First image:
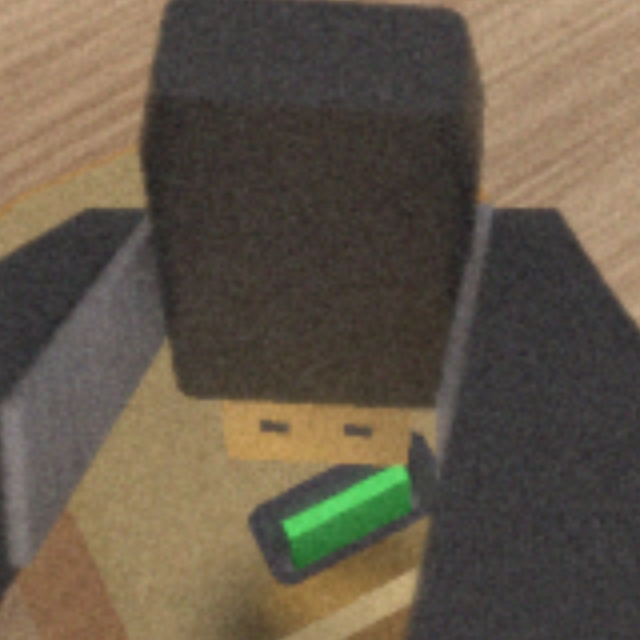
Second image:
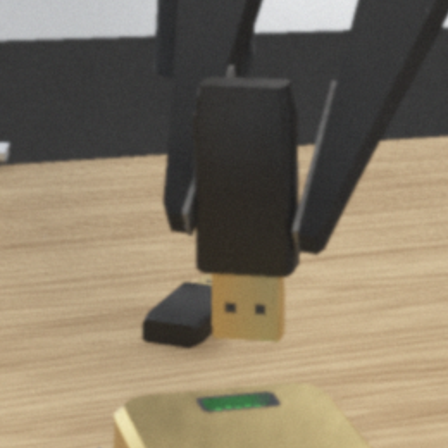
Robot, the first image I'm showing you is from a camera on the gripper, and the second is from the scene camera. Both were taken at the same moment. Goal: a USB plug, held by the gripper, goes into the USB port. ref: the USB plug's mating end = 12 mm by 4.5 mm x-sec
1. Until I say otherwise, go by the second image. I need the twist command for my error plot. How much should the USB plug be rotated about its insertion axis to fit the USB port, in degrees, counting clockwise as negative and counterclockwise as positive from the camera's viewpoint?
30°
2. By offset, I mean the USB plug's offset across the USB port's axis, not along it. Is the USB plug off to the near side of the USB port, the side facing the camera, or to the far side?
near
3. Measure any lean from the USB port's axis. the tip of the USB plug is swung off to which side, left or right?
right
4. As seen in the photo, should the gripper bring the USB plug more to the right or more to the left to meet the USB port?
It should bring it more to the left.
